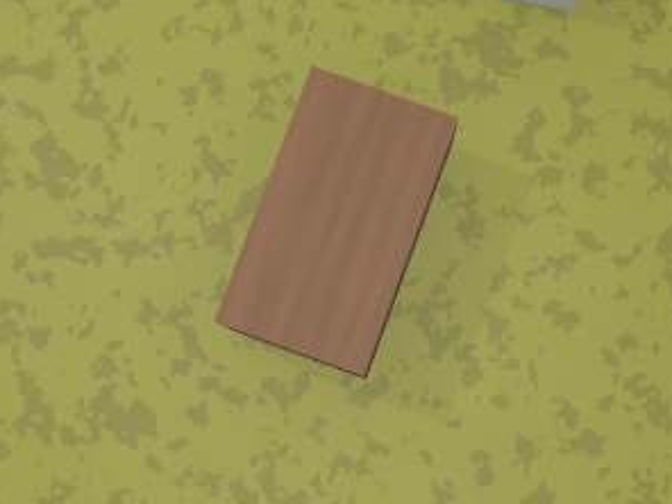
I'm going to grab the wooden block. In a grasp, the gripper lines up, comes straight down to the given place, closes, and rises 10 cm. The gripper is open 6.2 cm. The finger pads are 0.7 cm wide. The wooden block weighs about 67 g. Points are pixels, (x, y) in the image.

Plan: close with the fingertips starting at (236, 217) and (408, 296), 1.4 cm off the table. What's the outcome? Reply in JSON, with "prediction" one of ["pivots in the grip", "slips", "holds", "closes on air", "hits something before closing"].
{"prediction": "holds"}
